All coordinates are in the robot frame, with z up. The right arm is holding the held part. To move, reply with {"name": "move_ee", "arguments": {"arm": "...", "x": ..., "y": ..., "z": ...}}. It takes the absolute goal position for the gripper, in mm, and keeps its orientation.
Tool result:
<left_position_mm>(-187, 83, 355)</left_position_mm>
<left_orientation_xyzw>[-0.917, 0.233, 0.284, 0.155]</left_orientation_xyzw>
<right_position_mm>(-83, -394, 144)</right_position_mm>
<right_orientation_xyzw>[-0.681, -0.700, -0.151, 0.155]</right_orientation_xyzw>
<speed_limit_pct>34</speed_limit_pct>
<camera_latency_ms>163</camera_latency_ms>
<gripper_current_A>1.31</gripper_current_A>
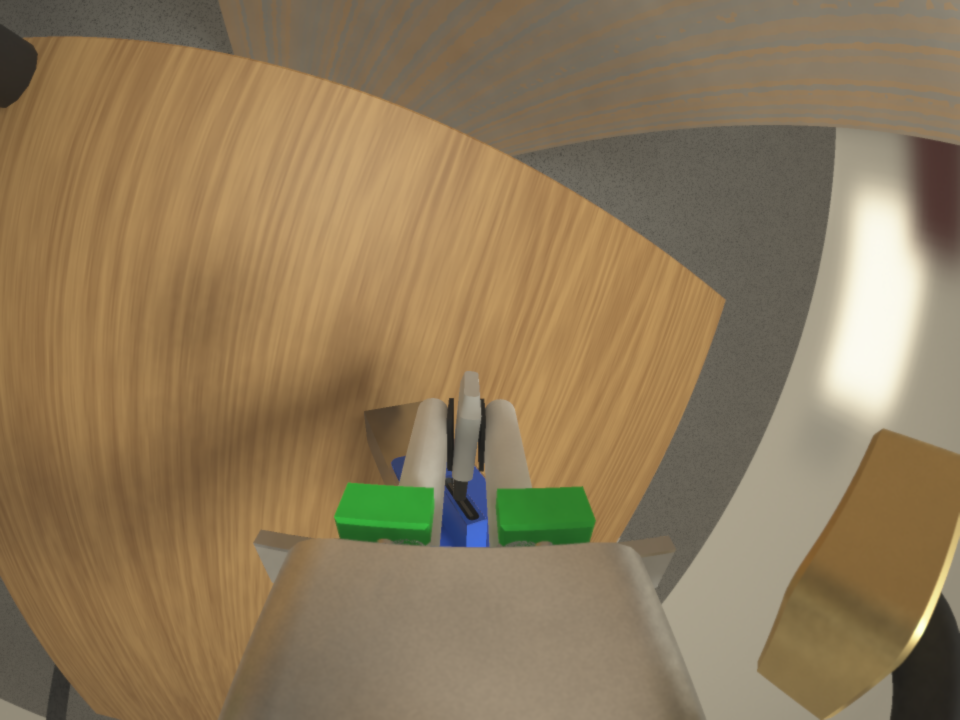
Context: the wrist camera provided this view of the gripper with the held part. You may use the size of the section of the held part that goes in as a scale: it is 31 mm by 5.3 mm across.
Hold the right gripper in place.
{"name": "move_ee", "arguments": {"arm": "right", "x": -83, "y": -394, "z": 144}}
